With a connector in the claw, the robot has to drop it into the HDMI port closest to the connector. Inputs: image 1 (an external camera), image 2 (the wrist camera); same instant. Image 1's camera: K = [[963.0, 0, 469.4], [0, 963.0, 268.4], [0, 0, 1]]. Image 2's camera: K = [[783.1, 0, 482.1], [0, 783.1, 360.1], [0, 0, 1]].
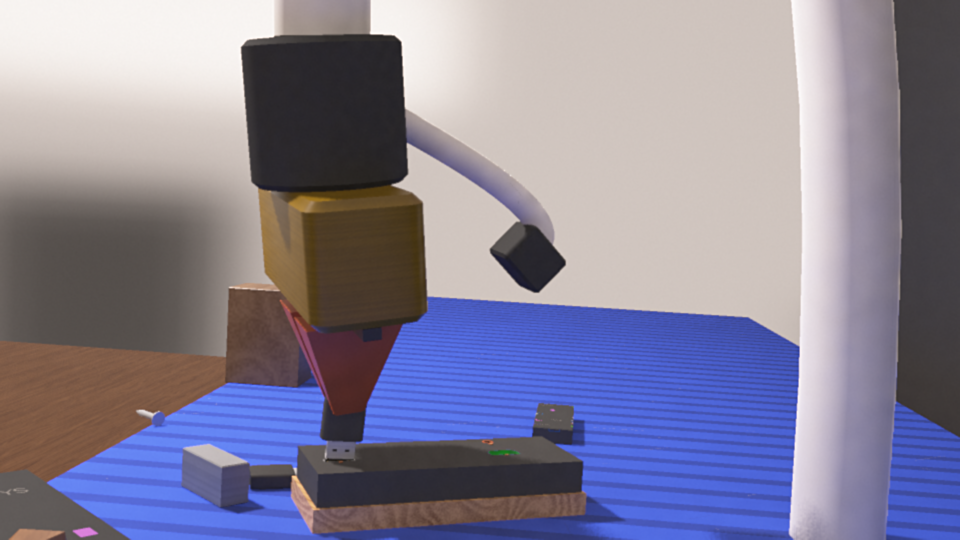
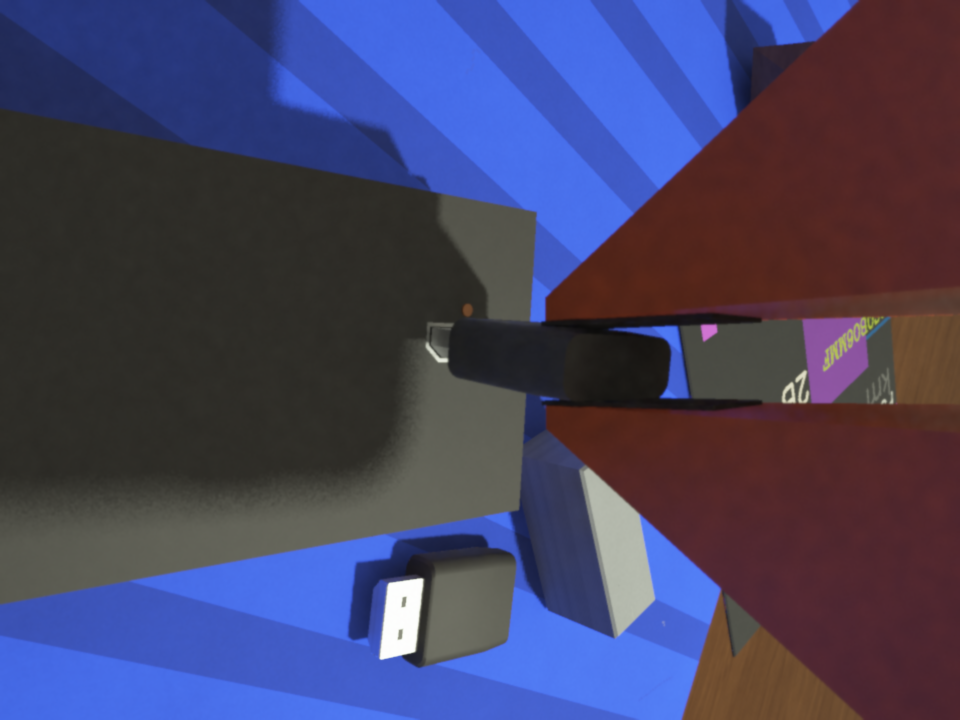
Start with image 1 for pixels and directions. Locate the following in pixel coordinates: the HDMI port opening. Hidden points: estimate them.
x=338, y=459
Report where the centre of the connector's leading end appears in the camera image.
x=338, y=458
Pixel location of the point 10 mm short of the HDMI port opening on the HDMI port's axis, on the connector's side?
x=339, y=439
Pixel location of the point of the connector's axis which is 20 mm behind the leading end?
x=343, y=417
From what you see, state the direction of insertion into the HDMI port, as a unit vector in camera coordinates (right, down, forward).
[-0.06, 1.00, 0.07]
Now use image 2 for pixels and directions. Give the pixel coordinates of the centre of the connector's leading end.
x=466, y=343
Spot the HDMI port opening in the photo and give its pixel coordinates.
x=464, y=343
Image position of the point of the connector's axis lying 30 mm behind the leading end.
x=607, y=365
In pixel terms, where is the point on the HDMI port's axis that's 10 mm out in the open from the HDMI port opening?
x=508, y=347
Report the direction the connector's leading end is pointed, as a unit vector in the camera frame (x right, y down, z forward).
[-0.62, -0.12, 0.78]
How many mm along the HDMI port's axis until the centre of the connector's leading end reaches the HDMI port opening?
0.7 mm
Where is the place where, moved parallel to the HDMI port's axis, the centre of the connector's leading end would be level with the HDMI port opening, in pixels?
x=463, y=342
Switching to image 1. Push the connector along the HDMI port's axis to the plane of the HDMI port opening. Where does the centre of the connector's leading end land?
x=338, y=459
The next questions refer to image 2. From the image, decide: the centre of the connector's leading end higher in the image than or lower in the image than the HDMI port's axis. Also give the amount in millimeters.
0.0 mm
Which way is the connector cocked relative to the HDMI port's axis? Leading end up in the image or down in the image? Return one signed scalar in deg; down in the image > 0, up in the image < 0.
-2
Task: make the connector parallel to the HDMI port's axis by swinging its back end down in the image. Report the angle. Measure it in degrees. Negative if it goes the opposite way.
-2
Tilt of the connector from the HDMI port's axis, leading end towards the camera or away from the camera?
away
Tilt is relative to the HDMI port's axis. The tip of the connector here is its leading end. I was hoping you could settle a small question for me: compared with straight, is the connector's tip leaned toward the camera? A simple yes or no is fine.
No
